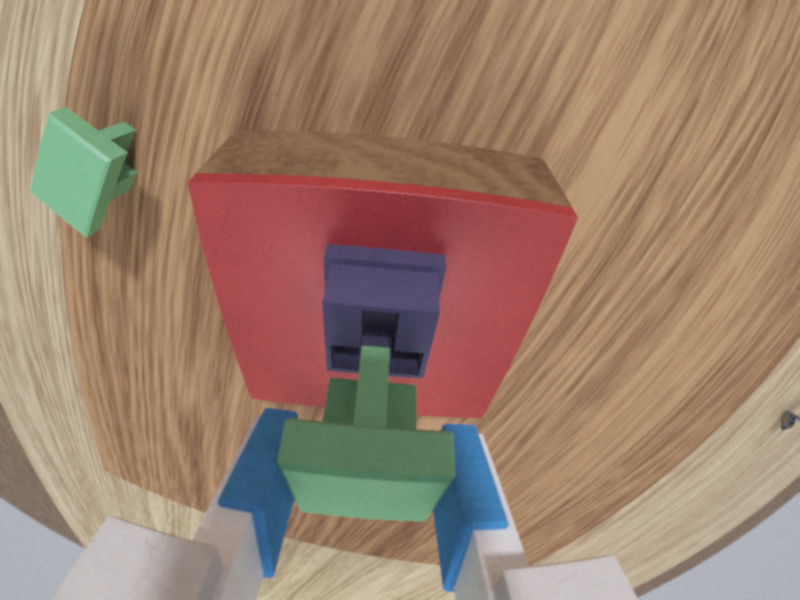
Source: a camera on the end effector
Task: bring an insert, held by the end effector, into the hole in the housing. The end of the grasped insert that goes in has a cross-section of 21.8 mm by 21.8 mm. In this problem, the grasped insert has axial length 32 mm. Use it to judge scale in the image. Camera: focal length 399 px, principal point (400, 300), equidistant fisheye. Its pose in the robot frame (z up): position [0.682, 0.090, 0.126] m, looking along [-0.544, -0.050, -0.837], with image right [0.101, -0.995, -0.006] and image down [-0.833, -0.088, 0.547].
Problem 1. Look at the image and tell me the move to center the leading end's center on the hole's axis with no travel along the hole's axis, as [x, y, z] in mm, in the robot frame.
[1.0, -0.4, 0.2]
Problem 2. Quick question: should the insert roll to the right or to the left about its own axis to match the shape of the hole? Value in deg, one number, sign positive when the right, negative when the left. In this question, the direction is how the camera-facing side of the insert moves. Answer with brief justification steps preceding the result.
Across its leading end, its midline runs from (332, 368) to (415, 375)
Matched to the hole, that would run from (332, 368) to (415, 375)
So it's rolled about 0°
=> 0
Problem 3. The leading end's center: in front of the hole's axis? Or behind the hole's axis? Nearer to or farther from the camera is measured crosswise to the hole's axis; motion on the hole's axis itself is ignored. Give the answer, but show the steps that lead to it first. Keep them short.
Leading end at (373, 372), hole at (377, 344)
Gap along the axis ≈ 7.9 mm
Pushed straight in, it lands at (375, 347)
Its miss has a component of 2.4 px away from the viewer
Scale that way ≈ 2.45 px/mm
Offset = 2.4 / 2.45 = 1.0 mm
=> Behind
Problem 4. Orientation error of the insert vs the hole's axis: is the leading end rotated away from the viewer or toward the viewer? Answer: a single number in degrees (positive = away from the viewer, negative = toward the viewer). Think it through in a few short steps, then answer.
If it were straight, the insert would be seen about 55° from end-on
It's seen about 55° from end-on
Its rear end leans 55 - 55 = 0°
=> 0
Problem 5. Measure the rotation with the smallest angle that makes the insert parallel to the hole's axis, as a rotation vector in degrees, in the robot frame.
[0, 0, 0]
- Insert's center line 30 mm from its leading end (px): (364, 490)
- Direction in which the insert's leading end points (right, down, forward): [0.03, -0.70, 0.71]
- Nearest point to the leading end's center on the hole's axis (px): (375, 370)
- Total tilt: 0 deg
